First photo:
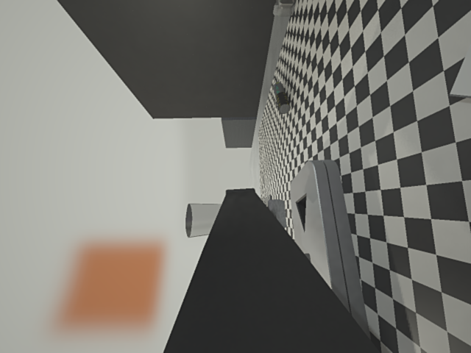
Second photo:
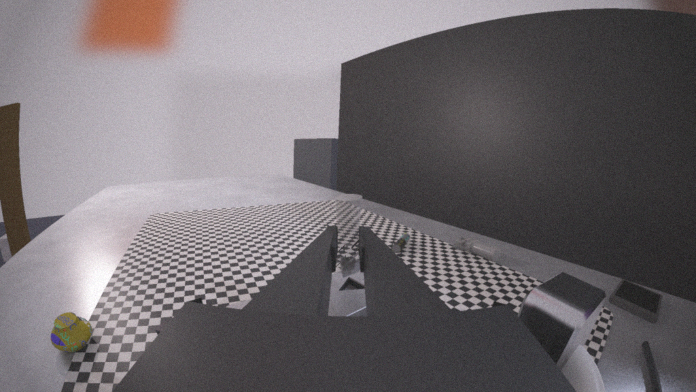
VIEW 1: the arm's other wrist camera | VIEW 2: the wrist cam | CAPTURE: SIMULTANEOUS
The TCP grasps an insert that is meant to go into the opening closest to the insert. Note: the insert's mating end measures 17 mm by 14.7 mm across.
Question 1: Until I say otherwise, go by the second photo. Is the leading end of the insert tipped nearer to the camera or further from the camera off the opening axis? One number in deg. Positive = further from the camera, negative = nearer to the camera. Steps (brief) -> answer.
If it were straight, the insert would be seen about 63° from end-on
It's seen about 61° from end-on
Its rear end leans 63 - 61 = 2° nearer to the camera, so its leading end points further from the camera
Answer: 2
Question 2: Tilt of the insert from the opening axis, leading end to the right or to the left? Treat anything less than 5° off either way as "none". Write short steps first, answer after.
Leading end at (347, 272)
50 mm back along its center line: (348, 206)
If it were straight, that would be at (350, 205)
The difference has a component of 2.2 px to the left
At about 1.49 px/mm, that's 2.2 / 1.49 = 1.5 mm
Its rear end leans asin(1.5 / 50) = 2° that way, so its leading end points to the right
Answer: none
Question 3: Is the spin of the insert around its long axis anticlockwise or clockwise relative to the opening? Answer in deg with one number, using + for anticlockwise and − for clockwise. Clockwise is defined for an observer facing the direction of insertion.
26
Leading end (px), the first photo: (283, 214)
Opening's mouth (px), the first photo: (301, 209)
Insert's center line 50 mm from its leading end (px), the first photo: (199, 219)
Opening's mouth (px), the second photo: (352, 285)
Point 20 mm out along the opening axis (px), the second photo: (353, 260)
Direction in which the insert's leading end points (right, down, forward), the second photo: [-0.01, 0.97, 0.24]
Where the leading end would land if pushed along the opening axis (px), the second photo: (347, 284)
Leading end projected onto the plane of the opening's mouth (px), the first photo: (300, 214)
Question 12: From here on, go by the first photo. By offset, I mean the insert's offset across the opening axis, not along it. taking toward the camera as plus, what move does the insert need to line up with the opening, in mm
+2.9 mm
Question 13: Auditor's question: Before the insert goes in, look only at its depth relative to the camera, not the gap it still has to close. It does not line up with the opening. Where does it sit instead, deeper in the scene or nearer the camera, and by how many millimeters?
Deeper in the scene, 2.9 mm
